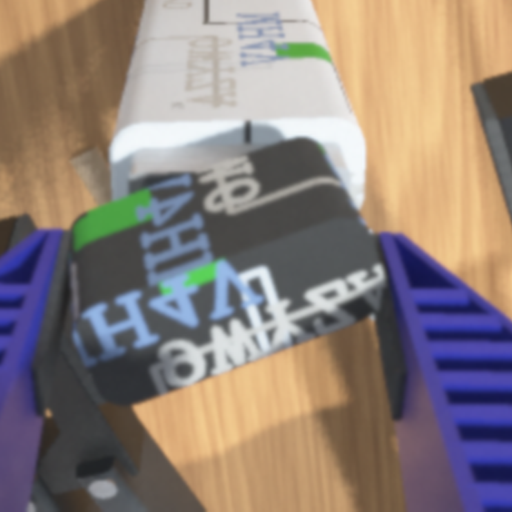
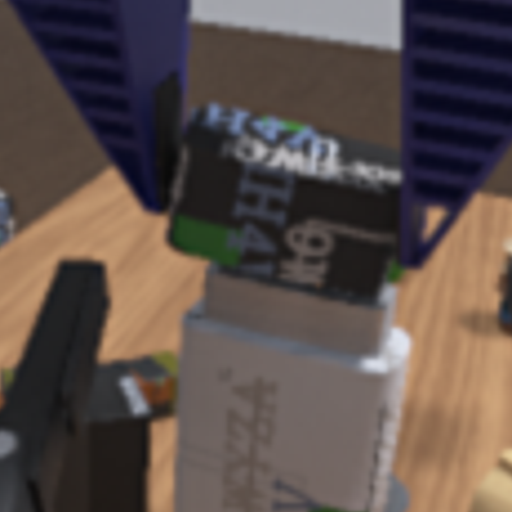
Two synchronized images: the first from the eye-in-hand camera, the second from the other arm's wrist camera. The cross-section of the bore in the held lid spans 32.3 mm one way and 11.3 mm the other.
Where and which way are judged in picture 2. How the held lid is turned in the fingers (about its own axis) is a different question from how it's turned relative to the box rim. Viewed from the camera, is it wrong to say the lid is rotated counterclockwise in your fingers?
No
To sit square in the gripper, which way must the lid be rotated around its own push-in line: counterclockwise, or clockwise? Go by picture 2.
It must be rotated clockwise, by 17 degrees.
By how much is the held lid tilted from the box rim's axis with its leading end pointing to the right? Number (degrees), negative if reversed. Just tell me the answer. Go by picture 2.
-7
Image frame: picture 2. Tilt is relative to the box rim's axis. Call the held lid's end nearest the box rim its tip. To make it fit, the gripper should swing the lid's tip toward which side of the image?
Right
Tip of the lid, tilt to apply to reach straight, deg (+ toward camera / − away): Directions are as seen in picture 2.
10°
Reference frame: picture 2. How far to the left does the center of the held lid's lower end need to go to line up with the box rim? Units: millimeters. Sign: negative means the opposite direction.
-4.5
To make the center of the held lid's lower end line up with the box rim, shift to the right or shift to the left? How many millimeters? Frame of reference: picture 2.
right, 4.5 mm
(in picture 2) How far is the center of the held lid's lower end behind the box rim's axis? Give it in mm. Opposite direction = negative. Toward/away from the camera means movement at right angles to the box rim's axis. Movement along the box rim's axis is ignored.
+1.5
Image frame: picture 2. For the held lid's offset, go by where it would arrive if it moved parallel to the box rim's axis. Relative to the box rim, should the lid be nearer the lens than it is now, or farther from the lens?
Nearer
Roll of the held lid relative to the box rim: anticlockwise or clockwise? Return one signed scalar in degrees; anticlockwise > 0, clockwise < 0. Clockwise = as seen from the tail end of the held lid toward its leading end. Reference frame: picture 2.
+15
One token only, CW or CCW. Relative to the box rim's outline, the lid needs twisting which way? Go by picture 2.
CW
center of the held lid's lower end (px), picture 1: [206, 218]
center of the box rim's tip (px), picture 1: [239, 204]
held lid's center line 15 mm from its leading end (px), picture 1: [227, 289]
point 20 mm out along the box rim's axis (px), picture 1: [244, 281]
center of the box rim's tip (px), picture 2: [300, 279]
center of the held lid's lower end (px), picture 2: [276, 250]
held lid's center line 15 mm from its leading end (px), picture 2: [295, 172]
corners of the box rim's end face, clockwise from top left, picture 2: [201, 270], [225, 249], [399, 287], [384, 312]
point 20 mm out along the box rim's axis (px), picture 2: [312, 165]
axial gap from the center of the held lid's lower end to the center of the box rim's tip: 4.2 mm
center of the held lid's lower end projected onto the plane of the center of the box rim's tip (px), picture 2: [274, 273]
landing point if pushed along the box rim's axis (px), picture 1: [207, 204]
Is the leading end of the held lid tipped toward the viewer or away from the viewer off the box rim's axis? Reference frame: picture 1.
toward
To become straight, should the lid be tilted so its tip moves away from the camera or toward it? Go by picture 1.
It should be tilted so its tip moves away from the camera.
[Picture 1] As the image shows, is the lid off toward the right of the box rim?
No
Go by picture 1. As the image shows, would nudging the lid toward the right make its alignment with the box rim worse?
No
